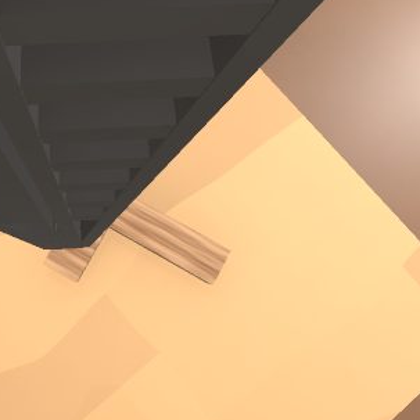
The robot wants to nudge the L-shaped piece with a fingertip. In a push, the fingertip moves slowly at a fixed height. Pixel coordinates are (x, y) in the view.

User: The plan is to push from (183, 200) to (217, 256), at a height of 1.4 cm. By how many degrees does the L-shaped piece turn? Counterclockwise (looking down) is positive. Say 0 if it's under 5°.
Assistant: -11
